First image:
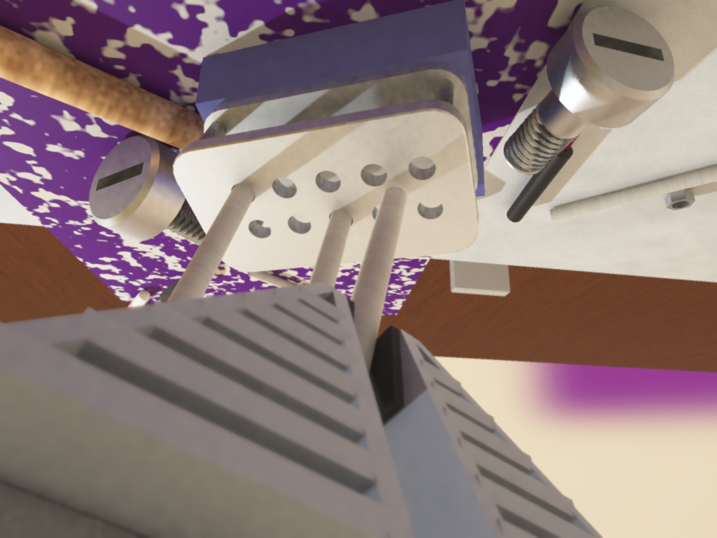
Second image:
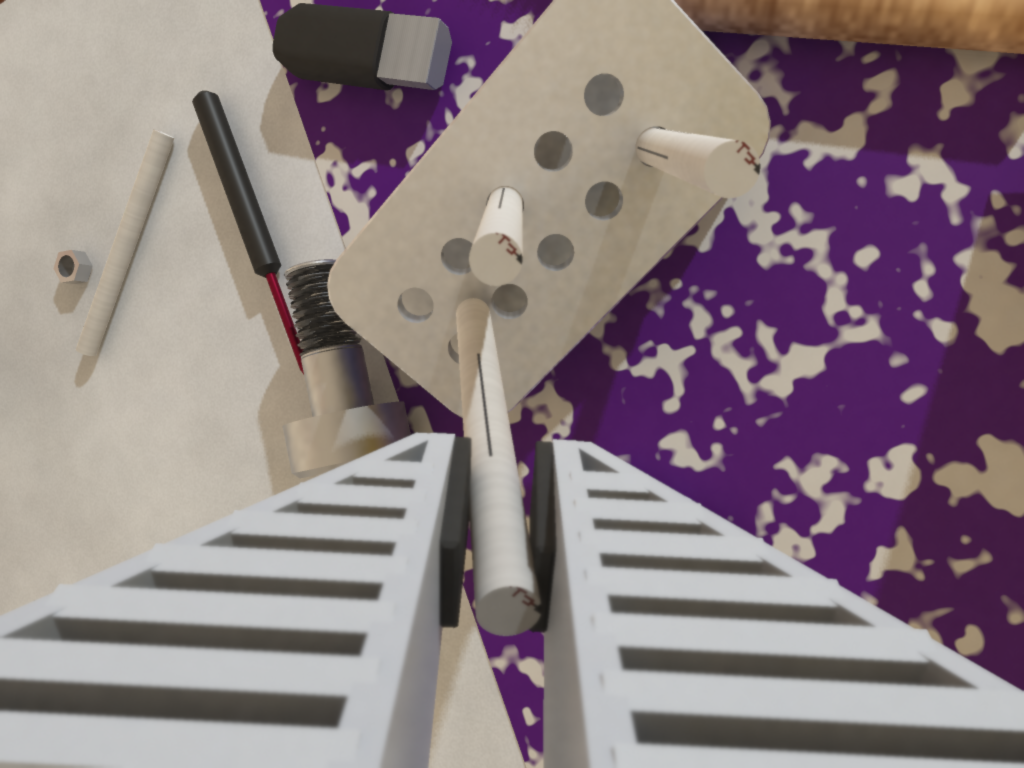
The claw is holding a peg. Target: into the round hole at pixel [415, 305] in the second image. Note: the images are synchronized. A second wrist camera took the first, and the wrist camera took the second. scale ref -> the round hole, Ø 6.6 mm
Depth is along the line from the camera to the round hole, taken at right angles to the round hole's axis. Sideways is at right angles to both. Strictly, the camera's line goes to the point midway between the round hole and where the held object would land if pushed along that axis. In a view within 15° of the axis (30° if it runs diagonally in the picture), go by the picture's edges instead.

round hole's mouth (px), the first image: [430, 209]
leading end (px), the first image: [394, 197]
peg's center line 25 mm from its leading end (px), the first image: [380, 250]
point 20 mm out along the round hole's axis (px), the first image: [425, 260]
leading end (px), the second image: [473, 314]
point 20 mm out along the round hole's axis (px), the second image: [398, 336]
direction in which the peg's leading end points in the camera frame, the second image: [-0.09, -0.46, 0.89]
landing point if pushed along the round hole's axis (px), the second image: [474, 306]
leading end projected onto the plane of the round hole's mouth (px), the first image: [396, 186]

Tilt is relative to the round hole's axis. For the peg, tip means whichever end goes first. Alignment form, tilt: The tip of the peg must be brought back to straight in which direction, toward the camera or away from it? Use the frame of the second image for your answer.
The tip must be brought back 4° away from the camera.

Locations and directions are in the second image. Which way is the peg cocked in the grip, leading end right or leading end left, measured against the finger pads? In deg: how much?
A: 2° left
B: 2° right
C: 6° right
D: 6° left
D

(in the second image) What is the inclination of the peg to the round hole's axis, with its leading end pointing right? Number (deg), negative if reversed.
-8
